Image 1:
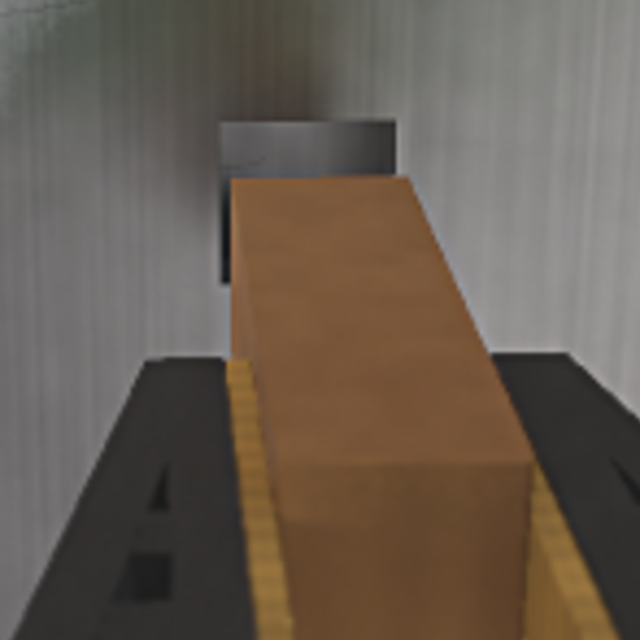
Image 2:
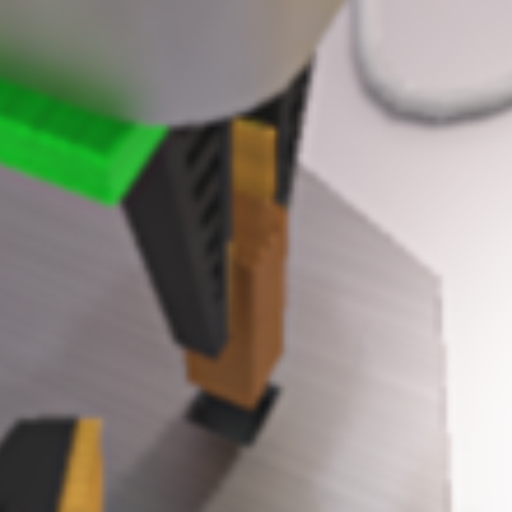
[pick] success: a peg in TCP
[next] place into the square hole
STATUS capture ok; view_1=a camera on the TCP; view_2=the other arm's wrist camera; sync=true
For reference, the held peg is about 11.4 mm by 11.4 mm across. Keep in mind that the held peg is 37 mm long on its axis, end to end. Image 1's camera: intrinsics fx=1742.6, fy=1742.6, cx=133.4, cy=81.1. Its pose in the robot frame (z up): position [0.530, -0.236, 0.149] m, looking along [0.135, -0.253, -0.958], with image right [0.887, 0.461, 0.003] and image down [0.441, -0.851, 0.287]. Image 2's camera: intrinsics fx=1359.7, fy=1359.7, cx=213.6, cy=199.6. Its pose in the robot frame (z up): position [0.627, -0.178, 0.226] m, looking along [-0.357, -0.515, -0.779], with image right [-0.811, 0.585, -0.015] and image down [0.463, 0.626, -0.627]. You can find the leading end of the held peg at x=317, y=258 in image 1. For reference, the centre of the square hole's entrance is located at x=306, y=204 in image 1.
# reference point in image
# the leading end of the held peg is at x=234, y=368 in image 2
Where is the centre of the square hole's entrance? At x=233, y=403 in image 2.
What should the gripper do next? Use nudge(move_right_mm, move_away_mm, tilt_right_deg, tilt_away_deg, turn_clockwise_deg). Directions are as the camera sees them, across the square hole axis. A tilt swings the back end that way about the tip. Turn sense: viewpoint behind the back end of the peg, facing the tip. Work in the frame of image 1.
nudge(0.3, 0.3, 0, 0, 0)
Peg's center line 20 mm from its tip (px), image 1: x=355, y=400
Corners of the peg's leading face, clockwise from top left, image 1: x=230, y=177, x=407, y=175, x=401, y=337, x=229, y=339
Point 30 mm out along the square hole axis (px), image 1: x=360, y=398
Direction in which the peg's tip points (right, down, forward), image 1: [0.00, -0.29, 0.96]
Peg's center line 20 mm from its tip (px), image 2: x=234, y=294
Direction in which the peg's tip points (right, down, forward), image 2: [0.01, 0.63, 0.78]
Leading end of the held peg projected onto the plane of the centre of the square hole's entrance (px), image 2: x=235, y=402
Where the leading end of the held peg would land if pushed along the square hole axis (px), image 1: x=302, y=201
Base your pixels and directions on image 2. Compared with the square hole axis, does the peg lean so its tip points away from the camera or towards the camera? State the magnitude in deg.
0 deg
